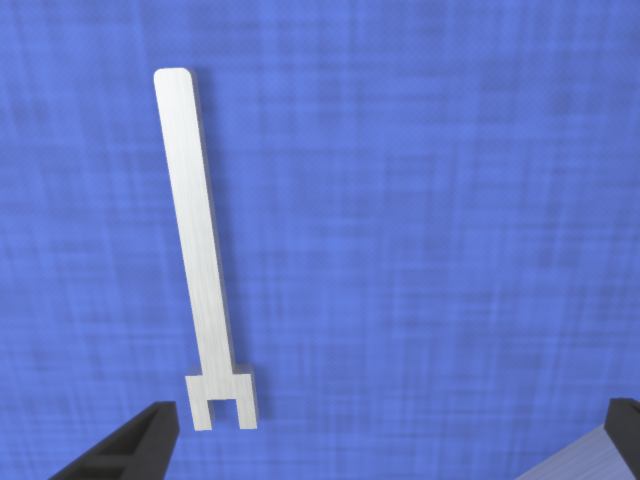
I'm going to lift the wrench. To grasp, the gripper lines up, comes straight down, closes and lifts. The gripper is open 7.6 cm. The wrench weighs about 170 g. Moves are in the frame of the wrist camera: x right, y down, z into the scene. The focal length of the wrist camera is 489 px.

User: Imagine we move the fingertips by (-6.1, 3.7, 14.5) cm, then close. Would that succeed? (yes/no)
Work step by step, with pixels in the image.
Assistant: Open fingertips: (138, 383) and (298, 382)
Their height above the table: 0.5 cm
Way in: clear.
The fingers overlap it by 0.3 cm from their tips.
Width at the pads: 3.0 cm
Once gripped, the pads press on it head-on.
Weight: about 170 g
Center of mass: (207, 286), 5.0 cm horizontally from the middle of where it's gripped
The pads can hold that.
Answer: yes

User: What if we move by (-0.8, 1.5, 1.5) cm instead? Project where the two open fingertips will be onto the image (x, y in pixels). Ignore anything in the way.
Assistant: (160, 459) and (525, 457)

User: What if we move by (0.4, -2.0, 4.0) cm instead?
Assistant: (237, 284) and (530, 280)

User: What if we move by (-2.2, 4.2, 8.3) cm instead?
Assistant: (182, 450) and (401, 449)

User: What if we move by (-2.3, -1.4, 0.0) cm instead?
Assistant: (48, 338) and (474, 334)
